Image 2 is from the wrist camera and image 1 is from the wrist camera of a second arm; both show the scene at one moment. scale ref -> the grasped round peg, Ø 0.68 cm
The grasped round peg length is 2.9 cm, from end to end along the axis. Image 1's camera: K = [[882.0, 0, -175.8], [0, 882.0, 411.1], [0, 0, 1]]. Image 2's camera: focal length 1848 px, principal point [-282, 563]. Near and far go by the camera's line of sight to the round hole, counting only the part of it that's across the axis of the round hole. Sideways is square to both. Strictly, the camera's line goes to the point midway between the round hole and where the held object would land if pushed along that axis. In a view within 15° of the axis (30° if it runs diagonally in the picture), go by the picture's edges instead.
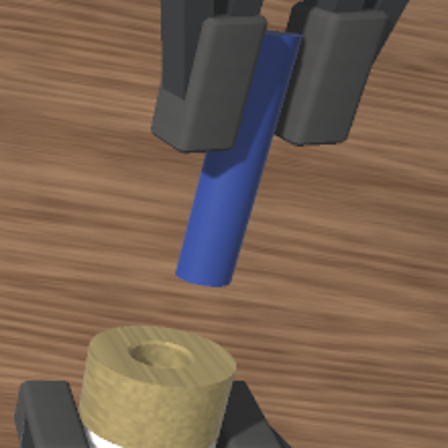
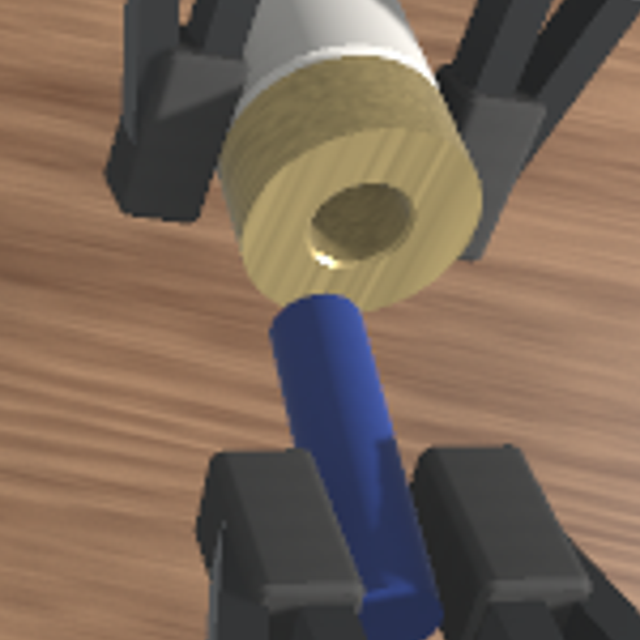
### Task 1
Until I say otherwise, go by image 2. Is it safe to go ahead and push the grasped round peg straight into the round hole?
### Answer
No. Tilt the grasped round peg's tail end 3 degrees right, pivoting on its tip. Move the grasped round peg 5 mm right. Then slide it straight in.
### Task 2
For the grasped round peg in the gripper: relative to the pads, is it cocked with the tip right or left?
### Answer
Right
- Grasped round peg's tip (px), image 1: [202, 277]
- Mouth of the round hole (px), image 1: [161, 354]
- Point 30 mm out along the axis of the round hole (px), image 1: [211, 115]
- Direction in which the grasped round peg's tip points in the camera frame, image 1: [-0.05, 0.87, 0.49]
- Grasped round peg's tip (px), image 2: [315, 328]
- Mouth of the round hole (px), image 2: [360, 226]
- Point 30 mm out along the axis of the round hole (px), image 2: [463, 504]
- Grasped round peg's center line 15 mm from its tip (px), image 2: [350, 469]
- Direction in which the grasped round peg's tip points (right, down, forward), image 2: [0.05, -0.74, 0.67]
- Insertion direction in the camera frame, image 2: [0.00, -0.74, 0.67]
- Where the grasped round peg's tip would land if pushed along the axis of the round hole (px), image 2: [290, 249]
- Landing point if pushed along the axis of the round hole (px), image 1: [187, 344]
